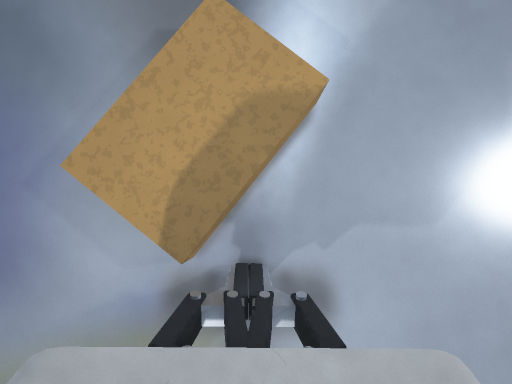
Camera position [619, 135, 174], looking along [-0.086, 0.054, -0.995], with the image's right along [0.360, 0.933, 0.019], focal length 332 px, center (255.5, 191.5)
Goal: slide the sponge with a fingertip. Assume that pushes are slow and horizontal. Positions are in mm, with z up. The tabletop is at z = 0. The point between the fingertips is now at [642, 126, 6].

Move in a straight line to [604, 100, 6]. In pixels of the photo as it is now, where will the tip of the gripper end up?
[172, 221]

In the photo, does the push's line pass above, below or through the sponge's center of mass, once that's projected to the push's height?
Below it

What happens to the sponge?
It slides, and turns clockwise by about 20° (seen from above).
